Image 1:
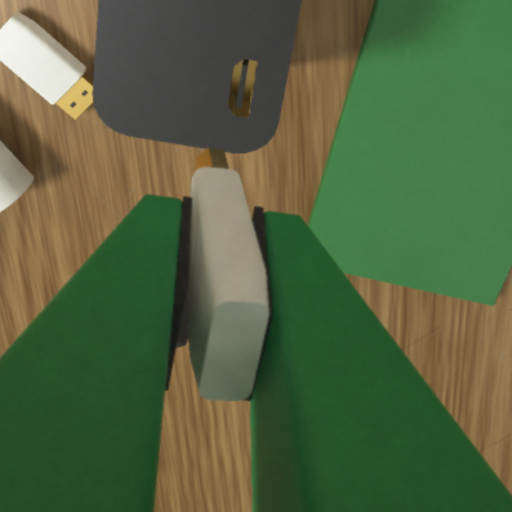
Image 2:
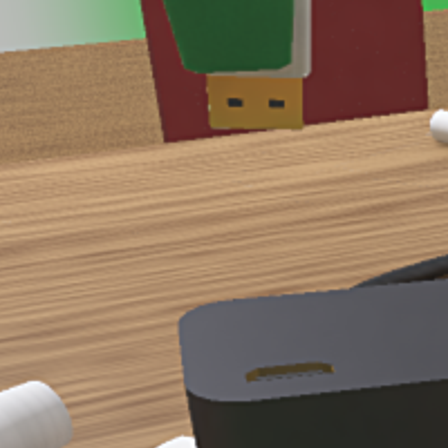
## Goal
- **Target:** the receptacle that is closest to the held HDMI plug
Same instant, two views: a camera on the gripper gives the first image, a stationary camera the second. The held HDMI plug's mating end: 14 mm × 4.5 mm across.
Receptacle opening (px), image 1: [241, 88]
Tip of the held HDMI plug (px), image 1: [204, 183]
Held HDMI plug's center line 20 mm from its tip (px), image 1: [216, 255]
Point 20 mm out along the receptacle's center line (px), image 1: [235, 130]
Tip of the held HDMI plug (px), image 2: [256, 123]
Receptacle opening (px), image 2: [289, 370]
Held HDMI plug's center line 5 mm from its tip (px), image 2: [254, 92]
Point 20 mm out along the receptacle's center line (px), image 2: [274, 257]
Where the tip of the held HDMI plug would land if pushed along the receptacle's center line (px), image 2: [287, 361]
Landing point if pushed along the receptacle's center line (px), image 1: [224, 85]

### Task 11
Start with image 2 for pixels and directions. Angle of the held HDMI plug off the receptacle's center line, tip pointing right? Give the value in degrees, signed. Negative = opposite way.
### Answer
-5

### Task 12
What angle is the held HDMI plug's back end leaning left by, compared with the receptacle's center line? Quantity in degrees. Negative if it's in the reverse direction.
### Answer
-5

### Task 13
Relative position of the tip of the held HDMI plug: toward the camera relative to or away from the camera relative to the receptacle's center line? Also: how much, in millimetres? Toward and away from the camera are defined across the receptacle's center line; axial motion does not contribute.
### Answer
4.0 mm away

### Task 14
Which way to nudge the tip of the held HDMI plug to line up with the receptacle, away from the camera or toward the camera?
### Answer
Toward

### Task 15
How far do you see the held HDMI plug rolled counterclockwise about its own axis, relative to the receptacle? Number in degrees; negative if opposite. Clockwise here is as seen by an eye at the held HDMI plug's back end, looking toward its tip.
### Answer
-2

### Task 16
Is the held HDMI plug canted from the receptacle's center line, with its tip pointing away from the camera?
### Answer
Yes

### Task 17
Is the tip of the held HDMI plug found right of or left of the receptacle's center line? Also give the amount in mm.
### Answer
0.1 mm left

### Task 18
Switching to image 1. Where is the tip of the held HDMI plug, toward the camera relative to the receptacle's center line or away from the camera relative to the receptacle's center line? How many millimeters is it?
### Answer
0.0 mm
